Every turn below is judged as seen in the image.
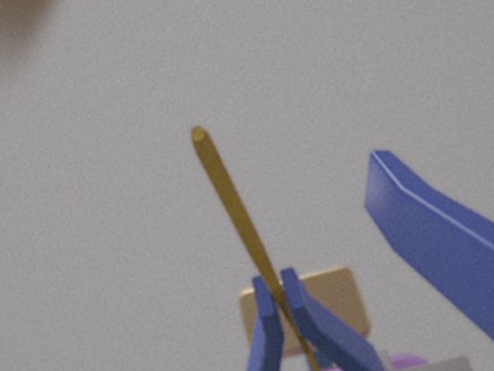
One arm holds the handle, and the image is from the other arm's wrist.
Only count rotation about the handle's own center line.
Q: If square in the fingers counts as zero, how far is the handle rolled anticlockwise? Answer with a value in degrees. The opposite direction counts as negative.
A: 9
